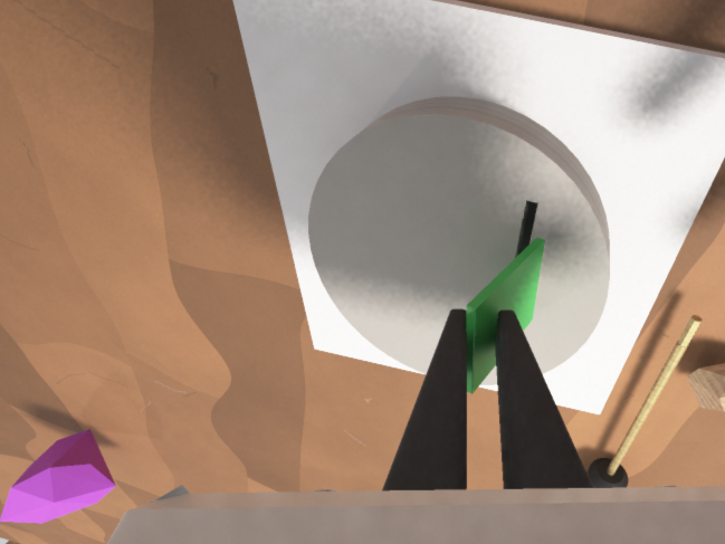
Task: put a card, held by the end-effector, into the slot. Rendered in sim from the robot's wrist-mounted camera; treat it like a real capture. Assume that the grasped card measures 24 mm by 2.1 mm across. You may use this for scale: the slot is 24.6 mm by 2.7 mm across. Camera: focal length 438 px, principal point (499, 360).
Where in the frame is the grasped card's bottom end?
(534, 281)
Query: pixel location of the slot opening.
(522, 249)
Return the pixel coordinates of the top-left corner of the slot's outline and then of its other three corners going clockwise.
(526, 201), (537, 203), (519, 291), (509, 289)
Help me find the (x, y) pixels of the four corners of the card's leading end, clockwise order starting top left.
(537, 236), (545, 239), (532, 319), (525, 316)
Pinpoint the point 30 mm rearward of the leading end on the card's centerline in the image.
(474, 348)
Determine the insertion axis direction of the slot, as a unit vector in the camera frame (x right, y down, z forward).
[0.18, -0.69, 0.71]
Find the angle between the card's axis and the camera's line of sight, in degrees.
38.4°
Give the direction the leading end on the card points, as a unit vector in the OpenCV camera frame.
[0.48, -0.59, 0.65]
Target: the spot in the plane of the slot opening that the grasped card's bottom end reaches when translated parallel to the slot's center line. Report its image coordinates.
(535, 277)
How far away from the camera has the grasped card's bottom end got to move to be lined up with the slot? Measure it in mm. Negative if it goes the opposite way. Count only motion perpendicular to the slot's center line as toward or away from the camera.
-6.8
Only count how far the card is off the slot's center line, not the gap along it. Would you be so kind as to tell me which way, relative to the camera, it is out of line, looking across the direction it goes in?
Away from the camera
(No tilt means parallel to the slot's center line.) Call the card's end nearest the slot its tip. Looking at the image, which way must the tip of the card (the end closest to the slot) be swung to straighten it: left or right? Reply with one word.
left
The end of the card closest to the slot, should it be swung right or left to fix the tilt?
It should be swung left.
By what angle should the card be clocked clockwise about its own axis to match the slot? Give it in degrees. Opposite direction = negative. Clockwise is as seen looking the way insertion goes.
3.8
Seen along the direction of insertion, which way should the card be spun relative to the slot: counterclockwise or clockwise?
It should be spun clockwise.
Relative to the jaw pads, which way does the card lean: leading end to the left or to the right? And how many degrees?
right, 31.4°
